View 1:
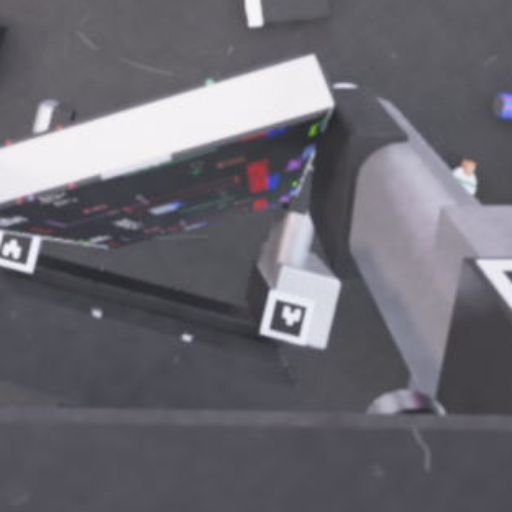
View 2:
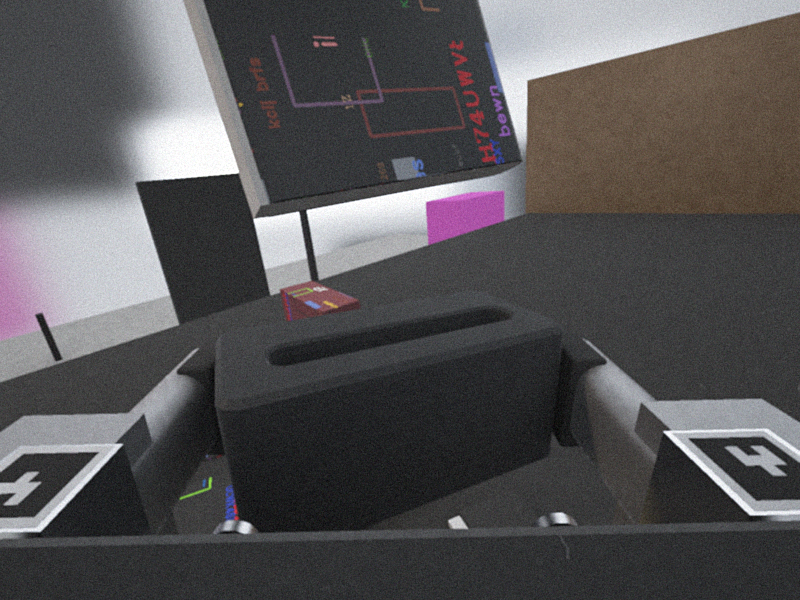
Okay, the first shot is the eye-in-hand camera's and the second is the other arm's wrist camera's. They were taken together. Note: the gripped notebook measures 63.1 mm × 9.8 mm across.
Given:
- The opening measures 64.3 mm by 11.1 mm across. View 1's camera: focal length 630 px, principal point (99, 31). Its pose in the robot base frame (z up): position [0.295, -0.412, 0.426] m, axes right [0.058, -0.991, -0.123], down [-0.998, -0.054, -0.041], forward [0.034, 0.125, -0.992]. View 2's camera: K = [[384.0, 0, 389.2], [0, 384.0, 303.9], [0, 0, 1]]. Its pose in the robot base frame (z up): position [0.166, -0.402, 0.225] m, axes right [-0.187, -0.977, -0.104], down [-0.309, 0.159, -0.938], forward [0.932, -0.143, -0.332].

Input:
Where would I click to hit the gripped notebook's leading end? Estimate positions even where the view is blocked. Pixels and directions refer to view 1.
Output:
(197, 209)

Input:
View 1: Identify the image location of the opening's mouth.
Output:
(185, 172)

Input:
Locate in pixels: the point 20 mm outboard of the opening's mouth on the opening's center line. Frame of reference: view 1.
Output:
(190, 182)

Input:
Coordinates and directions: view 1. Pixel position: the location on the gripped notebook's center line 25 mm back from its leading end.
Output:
(188, 201)

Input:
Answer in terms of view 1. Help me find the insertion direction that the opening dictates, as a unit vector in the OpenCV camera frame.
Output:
[0.05, 0.05, 1.00]

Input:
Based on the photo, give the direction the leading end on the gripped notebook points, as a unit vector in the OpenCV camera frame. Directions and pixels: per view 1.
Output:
[0.24, 0.34, 0.91]

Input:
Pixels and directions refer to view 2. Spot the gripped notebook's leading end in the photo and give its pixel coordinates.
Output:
(408, 185)

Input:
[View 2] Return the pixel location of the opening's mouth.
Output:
(401, 330)

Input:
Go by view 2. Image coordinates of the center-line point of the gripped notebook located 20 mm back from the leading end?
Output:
(380, 90)

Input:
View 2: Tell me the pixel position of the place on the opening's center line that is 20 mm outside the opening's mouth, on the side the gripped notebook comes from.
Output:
(399, 250)

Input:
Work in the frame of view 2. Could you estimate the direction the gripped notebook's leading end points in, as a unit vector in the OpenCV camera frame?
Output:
[0.29, 0.95, 0.06]

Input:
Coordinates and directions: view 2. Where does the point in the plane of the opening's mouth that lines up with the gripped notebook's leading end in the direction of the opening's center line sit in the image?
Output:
(411, 338)

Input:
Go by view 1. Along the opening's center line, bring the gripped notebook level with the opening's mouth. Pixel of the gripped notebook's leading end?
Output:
(188, 187)

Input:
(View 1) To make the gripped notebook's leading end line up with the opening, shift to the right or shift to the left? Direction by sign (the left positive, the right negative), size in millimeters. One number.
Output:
1

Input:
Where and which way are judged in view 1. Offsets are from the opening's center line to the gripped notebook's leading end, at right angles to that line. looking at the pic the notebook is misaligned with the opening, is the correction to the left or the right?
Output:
to the left

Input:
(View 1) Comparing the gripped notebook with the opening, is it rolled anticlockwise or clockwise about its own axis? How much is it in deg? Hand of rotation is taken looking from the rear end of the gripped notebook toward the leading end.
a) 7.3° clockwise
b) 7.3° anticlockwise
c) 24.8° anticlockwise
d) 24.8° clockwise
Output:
b

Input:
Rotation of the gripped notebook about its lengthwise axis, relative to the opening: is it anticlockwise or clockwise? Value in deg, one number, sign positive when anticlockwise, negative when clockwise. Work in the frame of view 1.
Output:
7.3

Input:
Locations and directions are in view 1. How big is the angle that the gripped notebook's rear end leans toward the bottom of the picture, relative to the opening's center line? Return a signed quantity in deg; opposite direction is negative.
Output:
-17.4

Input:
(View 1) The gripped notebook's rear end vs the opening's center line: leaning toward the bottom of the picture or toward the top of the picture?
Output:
Up

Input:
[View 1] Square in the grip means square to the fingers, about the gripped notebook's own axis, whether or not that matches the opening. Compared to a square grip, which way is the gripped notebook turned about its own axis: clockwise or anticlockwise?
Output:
Anticlockwise

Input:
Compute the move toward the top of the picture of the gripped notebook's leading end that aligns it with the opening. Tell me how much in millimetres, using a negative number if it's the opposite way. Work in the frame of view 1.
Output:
6

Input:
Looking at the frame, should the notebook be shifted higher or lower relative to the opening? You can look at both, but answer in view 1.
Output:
Higher

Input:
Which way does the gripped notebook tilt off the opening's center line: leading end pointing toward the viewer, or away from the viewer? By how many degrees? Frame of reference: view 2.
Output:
14.0° toward

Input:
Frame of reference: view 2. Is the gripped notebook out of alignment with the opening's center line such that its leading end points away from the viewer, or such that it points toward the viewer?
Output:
Toward
